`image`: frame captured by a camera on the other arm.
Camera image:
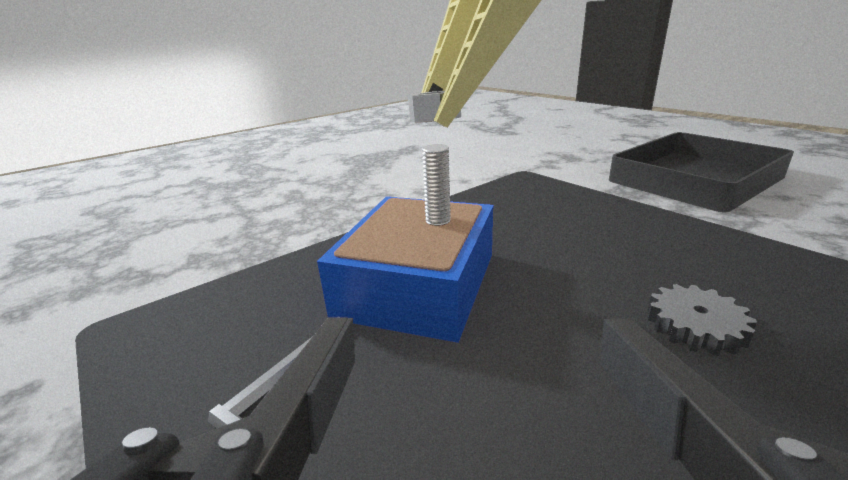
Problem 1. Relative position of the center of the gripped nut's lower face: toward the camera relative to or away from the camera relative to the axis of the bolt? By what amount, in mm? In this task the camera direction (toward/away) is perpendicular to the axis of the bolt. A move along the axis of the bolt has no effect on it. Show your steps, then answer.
Lower end at (435, 118), bolt at (435, 147)
Gap along the axis ≈ 16.5 mm
Pushed straight on, it lands at (436, 148)
Its miss has a component of 1.2 px toward the camera
Scale that way ≈ 0.48 px/mm
Offset = 1.2 / 0.48 = 2.5 mm
Final answer: toward, 2.5 mm

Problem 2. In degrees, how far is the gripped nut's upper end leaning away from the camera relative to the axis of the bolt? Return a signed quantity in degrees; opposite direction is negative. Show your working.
If it were straight, the gripped nut would be seen about 78° from end-on
It's seen about 84° from end-on
Its upper end leans 84 - 78 = 6° away from the camera, so its lower end points toward the camera
Final answer: 6

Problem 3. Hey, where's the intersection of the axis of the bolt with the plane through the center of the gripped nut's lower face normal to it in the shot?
(434, 117)

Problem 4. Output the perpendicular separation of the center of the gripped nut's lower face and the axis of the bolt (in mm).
2.5 mm
